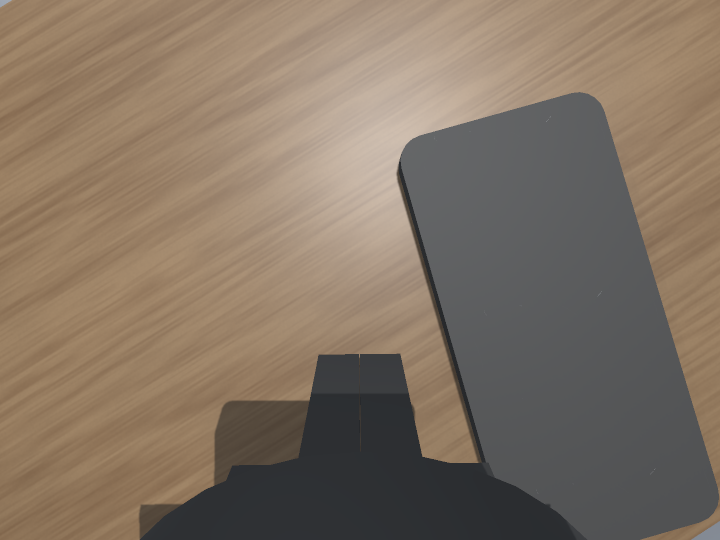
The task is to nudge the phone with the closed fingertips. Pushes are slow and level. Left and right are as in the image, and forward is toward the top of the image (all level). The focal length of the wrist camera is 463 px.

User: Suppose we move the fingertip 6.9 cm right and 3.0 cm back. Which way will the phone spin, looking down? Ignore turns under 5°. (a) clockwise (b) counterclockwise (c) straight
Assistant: b
